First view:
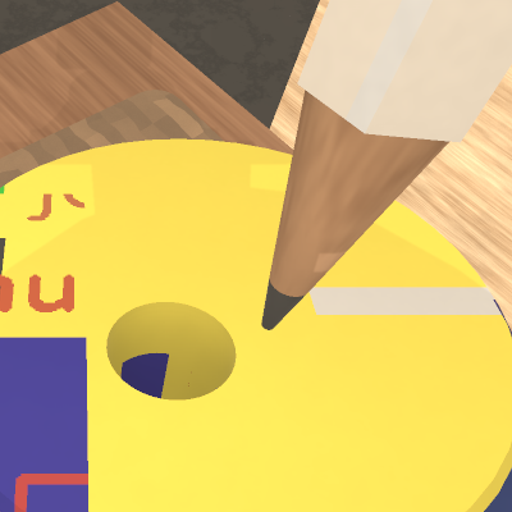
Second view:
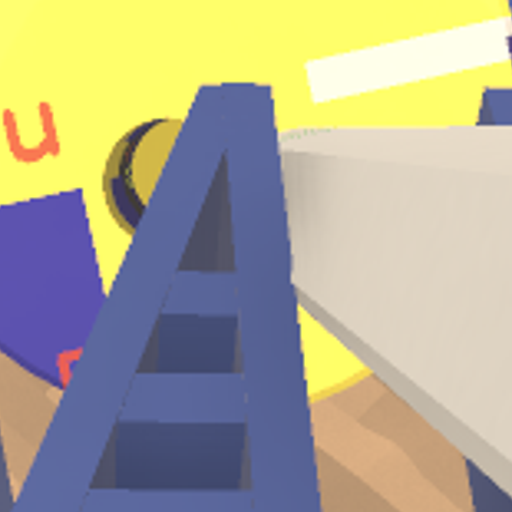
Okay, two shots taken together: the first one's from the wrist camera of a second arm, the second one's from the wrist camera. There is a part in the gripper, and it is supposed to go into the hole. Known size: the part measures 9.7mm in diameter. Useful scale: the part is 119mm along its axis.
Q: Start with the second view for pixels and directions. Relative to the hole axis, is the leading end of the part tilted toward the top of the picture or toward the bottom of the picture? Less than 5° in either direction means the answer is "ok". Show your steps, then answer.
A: Leading end at (250, 186)
50 mm back along its center line: (347, 224)
If it were straight, that would be at (246, 234)
The difference has a component of 10.3 px toward the top of the picture
At about 20.95 px/mm, that's 10.3 / 20.95 = 0.5 mm
Its back end leans asin(0.5 / 50) = 1° that way, so its leading end points toward the bottom of the picture
Answer: ok

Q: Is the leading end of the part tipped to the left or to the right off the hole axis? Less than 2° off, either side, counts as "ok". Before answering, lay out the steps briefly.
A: Leading end at (250, 186)
50 mm back along its center line: (347, 224)
If it were straight, that would be at (246, 234)
The difference has a component of 101.0 px to the right
At about 21.12 px/mm, that's 101.0 / 21.12 = 4.8 mm
Its back end leans asin(4.8 / 50) = 6° that way, so its leading end points to the left
Answer: Left

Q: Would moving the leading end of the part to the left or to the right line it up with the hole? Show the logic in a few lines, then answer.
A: Leading end at (250, 186), hole at (167, 183)
Gap along the axis ≈ 4.5 mm
Pushed straight in, it lands at (251, 184)
Its miss has a component of 83.6 px to the right
Scale that way ≈ 12.21 px/mm
Offset = 83.6 / 12.21 = 6.8 mm
Answer: Left

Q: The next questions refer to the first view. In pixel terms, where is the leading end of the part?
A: (267, 325)

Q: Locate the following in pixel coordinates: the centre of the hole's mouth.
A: (170, 347)

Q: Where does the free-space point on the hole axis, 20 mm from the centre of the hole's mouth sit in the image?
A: (213, 121)

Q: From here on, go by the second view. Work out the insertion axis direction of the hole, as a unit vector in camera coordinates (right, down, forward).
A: [0.08, -0.04, 1.00]

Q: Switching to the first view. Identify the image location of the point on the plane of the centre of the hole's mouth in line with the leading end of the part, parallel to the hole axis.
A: (254, 362)
